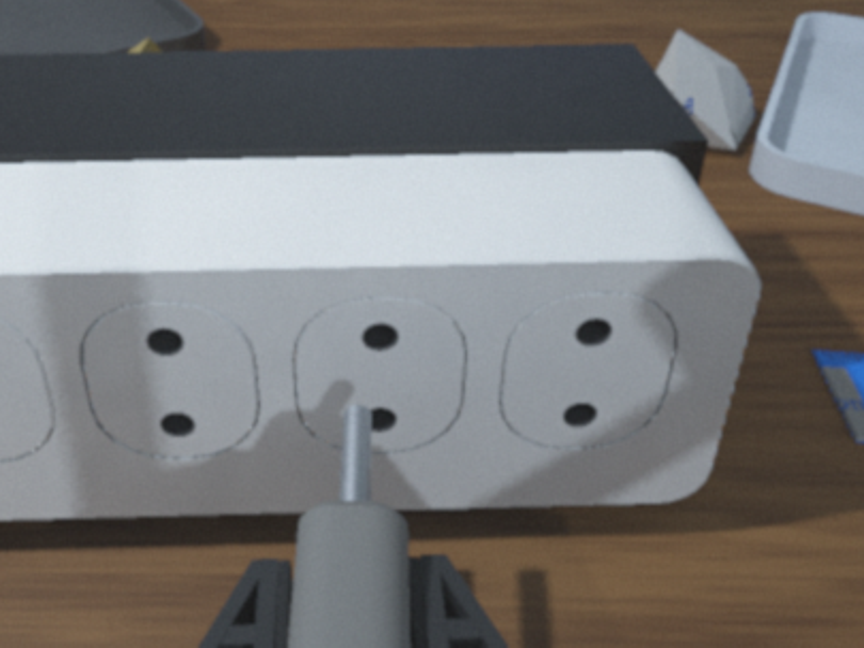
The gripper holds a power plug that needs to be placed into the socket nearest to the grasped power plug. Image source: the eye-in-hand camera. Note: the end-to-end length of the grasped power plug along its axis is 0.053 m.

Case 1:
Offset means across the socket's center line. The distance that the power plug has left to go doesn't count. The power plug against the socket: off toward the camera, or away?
away
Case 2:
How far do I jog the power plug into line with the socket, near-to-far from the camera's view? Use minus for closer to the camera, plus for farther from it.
-6.1 mm
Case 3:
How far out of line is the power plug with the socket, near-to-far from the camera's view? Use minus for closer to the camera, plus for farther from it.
+6.1 mm
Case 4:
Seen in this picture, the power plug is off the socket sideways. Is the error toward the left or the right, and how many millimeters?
Toward the left, 4.2 mm
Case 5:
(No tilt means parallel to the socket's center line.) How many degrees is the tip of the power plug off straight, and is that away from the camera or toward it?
6°, toward the camera
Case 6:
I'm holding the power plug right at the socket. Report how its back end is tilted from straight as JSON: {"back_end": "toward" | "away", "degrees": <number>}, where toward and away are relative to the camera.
{"back_end": "away", "degrees": 6}
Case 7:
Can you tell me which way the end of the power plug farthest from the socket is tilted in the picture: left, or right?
Left
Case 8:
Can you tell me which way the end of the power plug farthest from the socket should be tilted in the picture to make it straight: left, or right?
Right
